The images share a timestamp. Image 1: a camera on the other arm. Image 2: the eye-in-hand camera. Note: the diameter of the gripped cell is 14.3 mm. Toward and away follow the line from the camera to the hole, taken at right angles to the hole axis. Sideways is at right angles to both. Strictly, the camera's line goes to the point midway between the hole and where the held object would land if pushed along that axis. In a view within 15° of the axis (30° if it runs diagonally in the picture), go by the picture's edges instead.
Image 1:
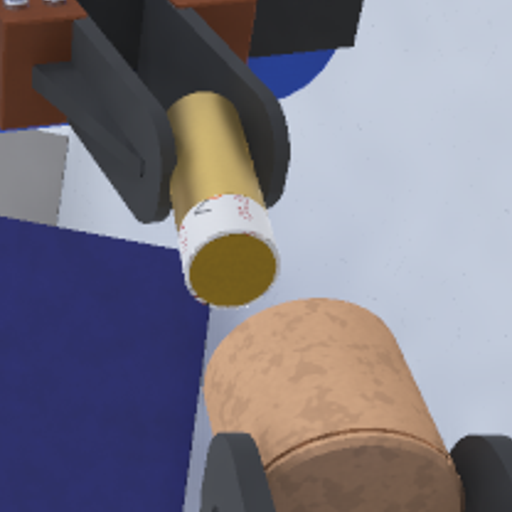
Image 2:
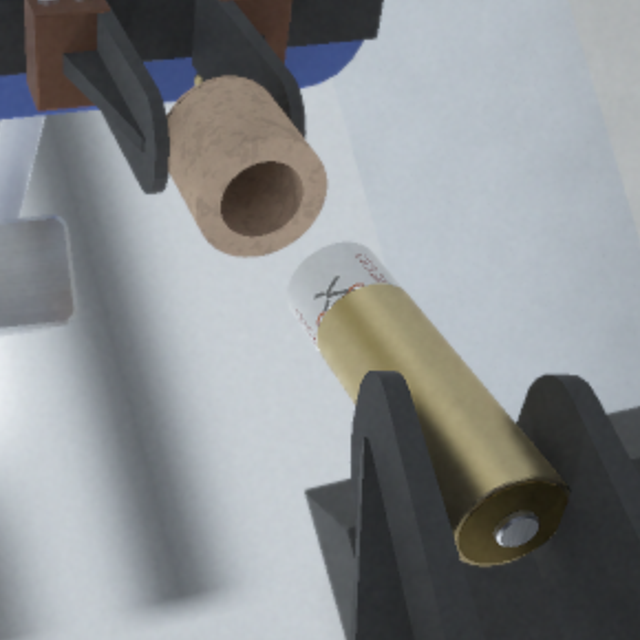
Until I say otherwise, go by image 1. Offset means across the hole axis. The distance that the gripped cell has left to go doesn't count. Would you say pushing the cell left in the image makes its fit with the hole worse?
Yes
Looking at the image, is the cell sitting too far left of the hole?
Yes
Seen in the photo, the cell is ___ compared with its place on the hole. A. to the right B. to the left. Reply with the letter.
B
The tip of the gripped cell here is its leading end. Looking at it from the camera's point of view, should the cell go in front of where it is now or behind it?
front
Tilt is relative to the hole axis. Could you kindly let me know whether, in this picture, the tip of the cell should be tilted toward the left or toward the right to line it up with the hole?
The tip should be tilted toward the right.
